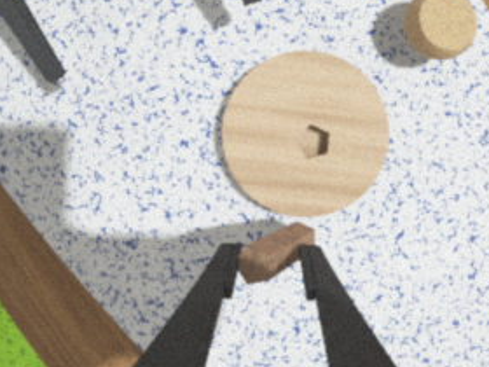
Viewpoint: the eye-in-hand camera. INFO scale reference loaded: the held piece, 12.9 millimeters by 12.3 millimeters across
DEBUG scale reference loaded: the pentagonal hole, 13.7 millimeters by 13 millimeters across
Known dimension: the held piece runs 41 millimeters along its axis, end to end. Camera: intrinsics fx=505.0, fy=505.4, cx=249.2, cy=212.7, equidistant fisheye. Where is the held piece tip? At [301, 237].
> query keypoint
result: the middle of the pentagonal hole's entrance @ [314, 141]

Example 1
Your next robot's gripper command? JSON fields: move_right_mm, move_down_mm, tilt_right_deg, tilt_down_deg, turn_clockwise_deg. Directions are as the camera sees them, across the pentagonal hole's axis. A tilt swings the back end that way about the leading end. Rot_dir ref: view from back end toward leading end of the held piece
{"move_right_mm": 4.8, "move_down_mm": -35.3, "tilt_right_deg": 25, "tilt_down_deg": 1, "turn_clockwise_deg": 5}
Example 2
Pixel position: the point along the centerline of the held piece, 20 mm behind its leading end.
[280, 250]
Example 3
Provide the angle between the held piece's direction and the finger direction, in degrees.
25
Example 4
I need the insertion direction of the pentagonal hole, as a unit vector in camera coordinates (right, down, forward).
[0.05, -0.21, 0.98]
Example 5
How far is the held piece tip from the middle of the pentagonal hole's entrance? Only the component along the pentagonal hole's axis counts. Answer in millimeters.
Unclear from nearly end-on: roughly 0 to 19 mm. A look from the side would help.
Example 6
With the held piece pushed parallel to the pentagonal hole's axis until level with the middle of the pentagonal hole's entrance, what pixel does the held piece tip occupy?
[300, 230]
